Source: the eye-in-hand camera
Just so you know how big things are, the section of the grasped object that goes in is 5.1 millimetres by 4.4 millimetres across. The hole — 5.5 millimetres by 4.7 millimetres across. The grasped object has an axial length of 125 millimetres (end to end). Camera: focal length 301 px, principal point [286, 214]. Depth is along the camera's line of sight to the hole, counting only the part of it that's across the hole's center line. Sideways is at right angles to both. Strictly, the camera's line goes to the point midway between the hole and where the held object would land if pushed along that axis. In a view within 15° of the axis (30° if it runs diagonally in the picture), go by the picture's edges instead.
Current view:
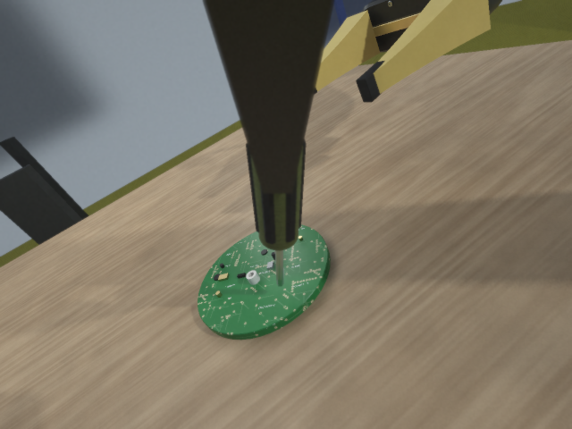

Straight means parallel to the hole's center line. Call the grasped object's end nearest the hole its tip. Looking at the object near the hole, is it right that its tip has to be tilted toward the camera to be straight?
Yes

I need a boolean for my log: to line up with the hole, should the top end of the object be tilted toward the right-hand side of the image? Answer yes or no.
no

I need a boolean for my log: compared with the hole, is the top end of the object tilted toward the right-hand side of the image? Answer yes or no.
yes

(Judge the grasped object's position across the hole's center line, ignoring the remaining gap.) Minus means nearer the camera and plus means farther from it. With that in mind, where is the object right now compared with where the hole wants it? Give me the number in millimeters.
-33.6 mm

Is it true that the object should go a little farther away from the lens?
Yes

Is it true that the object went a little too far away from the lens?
No

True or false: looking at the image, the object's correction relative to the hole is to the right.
False

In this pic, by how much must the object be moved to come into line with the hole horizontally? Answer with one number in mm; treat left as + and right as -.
+14.4 mm

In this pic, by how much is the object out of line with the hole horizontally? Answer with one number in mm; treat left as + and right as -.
-14.4 mm
